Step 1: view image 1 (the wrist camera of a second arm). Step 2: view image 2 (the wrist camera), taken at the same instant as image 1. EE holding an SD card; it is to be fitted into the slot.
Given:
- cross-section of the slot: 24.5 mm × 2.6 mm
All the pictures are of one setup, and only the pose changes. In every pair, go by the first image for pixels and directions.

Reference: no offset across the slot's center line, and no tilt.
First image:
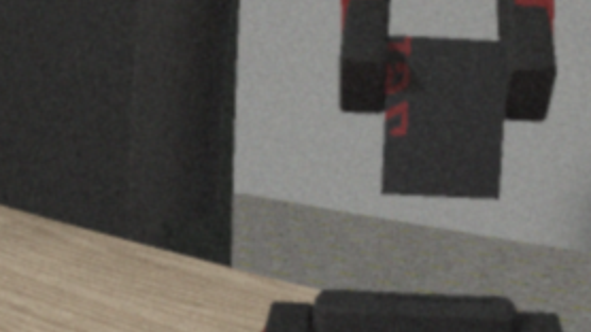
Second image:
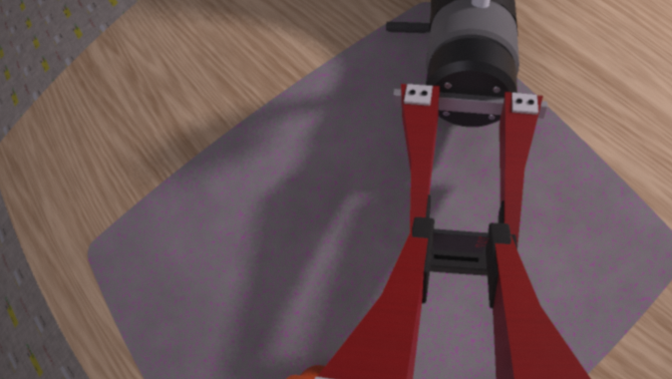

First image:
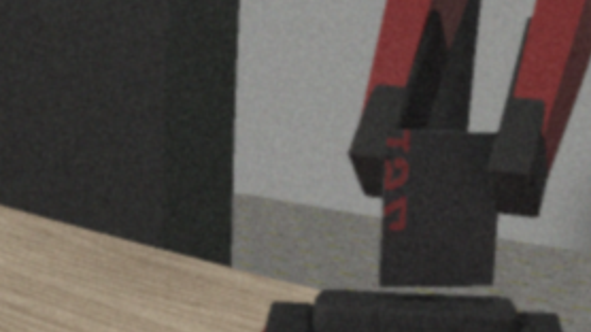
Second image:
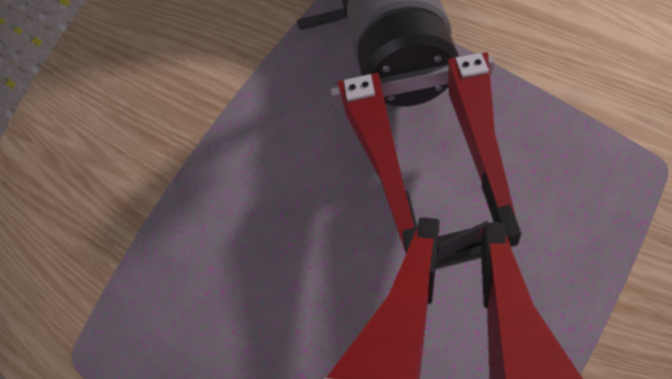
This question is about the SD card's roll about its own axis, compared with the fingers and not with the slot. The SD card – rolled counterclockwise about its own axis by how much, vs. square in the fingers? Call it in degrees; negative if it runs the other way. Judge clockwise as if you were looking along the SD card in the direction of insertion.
30.5
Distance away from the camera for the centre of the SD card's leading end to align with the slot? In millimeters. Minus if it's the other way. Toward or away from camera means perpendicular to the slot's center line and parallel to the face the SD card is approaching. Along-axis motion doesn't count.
0.0
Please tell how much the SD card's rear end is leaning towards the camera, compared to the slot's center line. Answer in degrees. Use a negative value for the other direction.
1.4

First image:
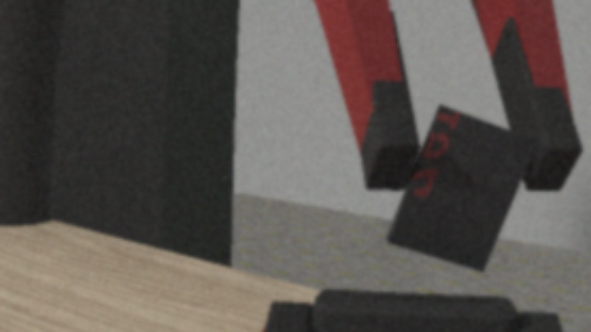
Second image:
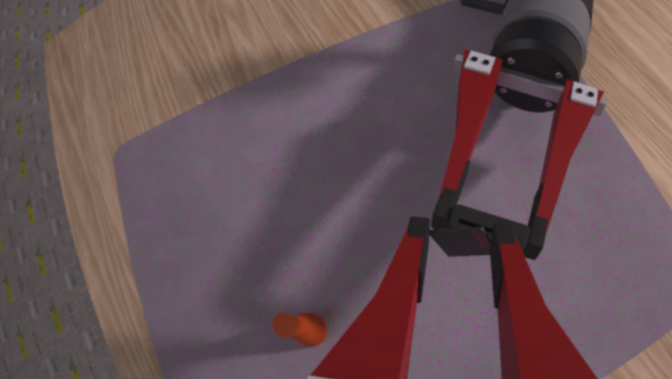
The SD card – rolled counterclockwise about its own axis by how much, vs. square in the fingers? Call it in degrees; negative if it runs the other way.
0.8
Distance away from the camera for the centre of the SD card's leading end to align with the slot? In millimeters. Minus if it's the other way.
-15.9
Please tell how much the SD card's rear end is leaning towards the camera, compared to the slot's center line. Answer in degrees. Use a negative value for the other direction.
0.2

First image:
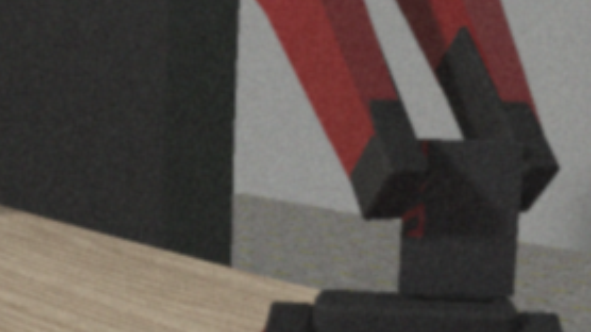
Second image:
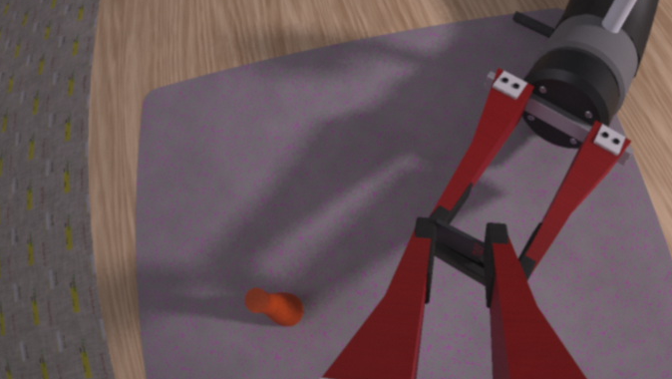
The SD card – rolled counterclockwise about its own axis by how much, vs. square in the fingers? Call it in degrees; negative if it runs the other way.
-24.1
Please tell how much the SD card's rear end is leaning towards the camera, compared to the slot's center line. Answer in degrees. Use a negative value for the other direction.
0.0
